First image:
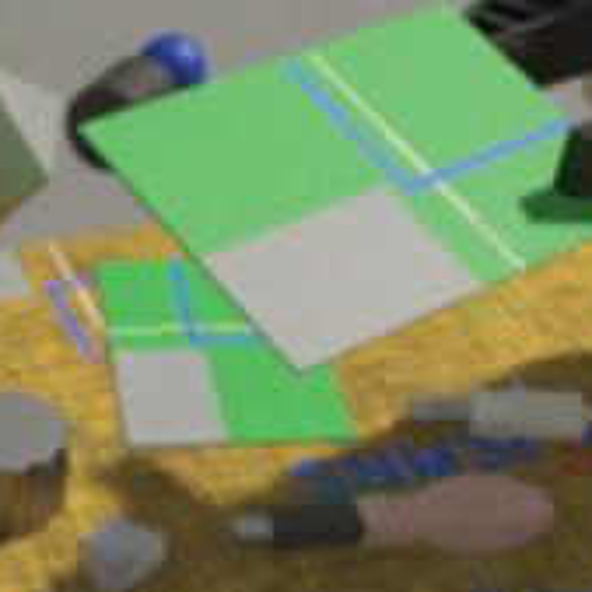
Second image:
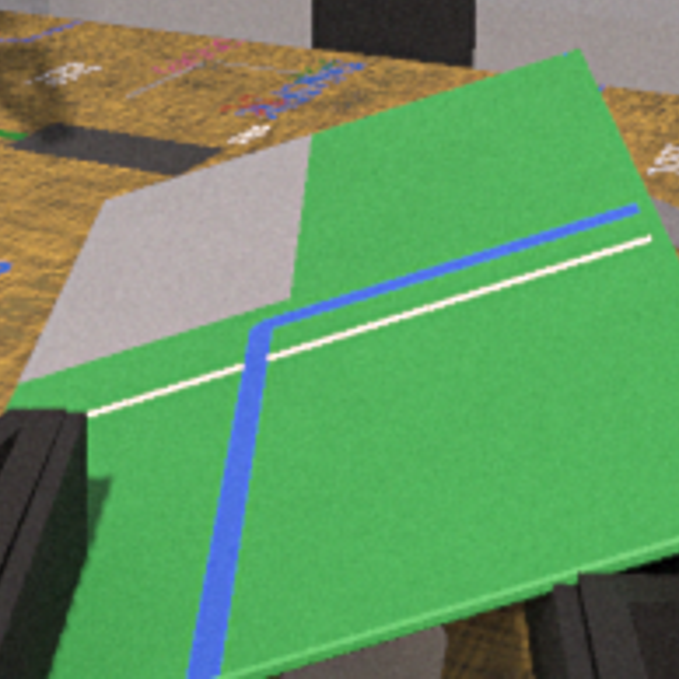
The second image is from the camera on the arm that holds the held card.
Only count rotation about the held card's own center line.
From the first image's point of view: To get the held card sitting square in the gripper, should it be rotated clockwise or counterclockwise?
Counterclockwise
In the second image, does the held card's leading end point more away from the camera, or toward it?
Away
